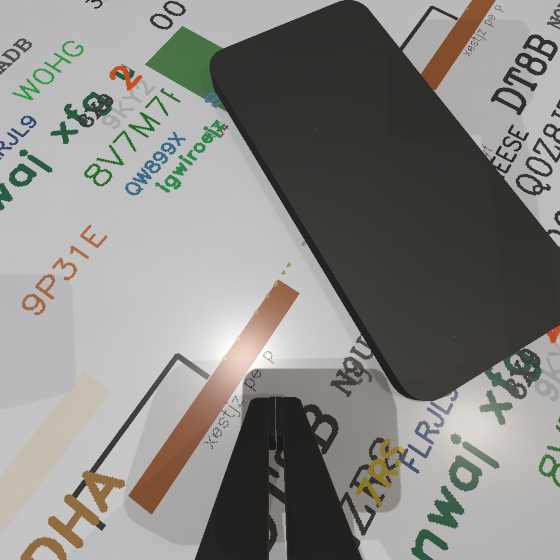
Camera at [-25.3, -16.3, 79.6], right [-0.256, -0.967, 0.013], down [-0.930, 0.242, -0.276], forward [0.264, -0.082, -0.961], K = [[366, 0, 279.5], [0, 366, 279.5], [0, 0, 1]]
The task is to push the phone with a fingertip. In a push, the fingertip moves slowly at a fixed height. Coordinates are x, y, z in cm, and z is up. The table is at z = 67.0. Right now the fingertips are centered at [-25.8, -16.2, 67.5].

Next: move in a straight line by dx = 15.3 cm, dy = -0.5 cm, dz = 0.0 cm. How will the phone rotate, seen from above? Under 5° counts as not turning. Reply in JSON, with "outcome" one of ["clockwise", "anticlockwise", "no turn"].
{"outcome": "no turn"}

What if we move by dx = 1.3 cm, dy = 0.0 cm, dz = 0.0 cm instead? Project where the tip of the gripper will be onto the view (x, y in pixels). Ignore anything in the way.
[265, 363]
